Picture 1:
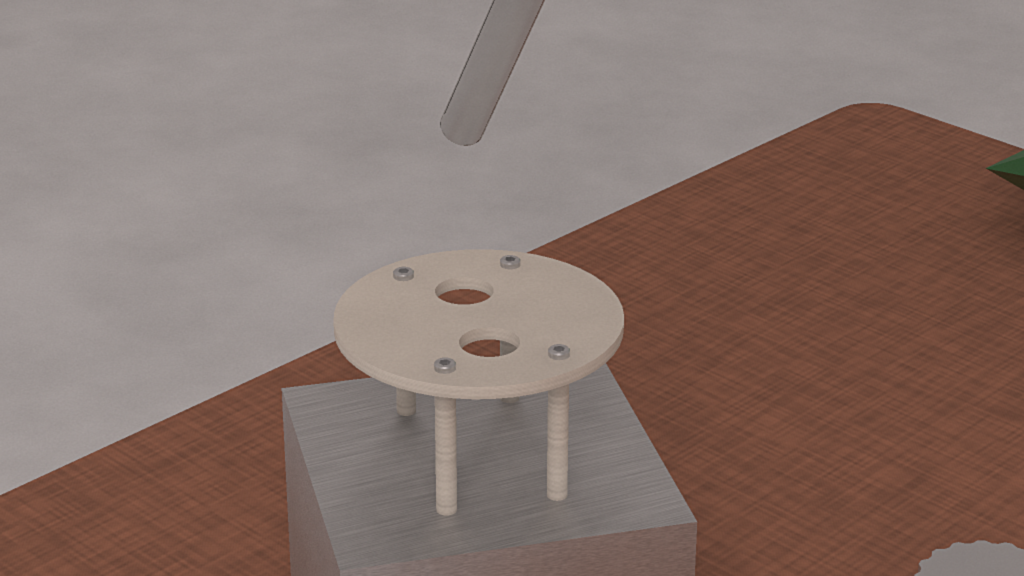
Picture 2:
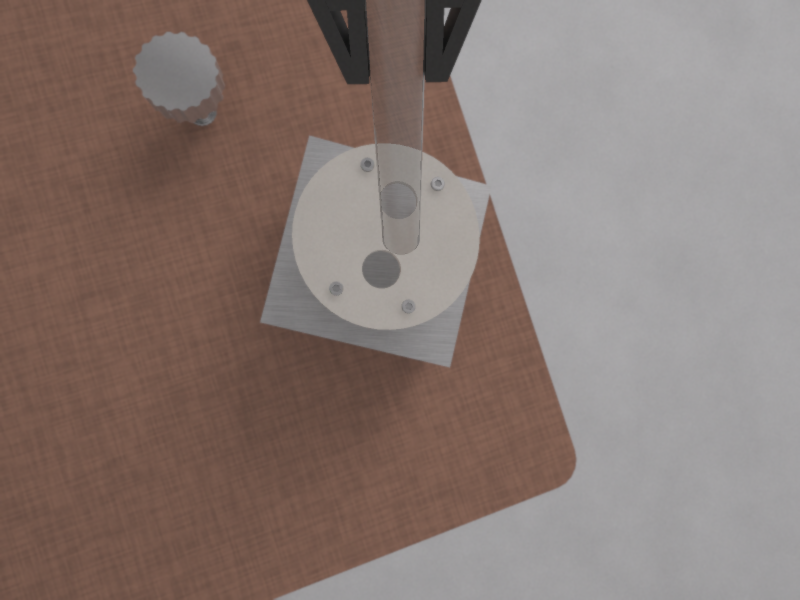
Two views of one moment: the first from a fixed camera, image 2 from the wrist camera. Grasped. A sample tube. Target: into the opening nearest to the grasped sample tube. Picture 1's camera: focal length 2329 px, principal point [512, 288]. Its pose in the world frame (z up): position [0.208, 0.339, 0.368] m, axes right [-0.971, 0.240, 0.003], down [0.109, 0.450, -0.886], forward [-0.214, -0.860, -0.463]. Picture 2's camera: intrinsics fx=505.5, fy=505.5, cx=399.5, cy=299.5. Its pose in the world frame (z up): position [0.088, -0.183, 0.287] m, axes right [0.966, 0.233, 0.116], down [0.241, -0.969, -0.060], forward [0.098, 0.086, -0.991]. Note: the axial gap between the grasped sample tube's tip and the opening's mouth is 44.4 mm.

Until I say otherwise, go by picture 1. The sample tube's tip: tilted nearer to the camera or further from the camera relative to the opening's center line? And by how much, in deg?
further, 22 degrees

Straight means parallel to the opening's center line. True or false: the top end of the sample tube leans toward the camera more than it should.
True

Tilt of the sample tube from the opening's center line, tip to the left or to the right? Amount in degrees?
left, 18 degrees

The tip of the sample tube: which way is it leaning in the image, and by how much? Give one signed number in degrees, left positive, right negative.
18°

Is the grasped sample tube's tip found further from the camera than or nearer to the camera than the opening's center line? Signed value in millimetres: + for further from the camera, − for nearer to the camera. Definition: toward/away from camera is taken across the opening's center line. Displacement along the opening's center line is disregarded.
-3.3

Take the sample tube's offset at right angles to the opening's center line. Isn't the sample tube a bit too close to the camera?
Yes
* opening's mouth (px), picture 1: [464, 290]
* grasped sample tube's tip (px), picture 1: [460, 130]
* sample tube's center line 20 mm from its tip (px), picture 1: [486, 72]
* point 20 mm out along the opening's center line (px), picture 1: [463, 217]
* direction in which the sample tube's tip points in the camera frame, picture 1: [-0.32, 0.62, 0.71]
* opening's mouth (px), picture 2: [381, 269]
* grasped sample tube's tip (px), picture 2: [401, 240]
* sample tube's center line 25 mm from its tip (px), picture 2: [399, 178]
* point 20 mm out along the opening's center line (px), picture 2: [386, 261]
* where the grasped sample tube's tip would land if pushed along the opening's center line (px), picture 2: [387, 261]
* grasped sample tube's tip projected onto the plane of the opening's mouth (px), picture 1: [461, 297]

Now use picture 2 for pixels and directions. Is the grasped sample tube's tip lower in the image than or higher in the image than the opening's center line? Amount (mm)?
higher, 2.7 mm

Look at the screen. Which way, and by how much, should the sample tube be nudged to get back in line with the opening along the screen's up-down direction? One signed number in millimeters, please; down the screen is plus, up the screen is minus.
+2.7 mm
